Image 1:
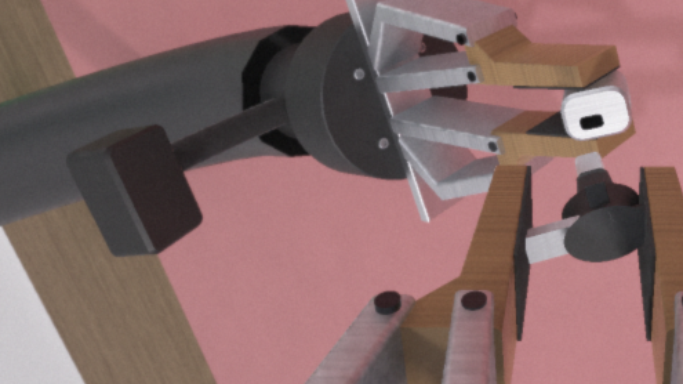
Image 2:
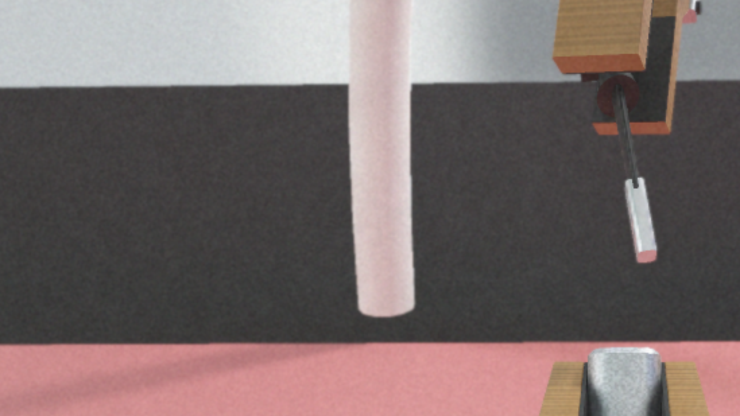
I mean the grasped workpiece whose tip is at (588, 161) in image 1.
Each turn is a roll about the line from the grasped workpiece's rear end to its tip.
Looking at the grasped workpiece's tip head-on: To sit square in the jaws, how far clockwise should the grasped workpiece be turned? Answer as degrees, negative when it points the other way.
-15
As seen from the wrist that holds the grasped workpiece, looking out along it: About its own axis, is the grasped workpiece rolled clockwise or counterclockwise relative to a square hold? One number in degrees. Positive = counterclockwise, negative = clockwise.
15
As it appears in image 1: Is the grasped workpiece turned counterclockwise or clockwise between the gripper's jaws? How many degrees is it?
counterclockwise, 15°
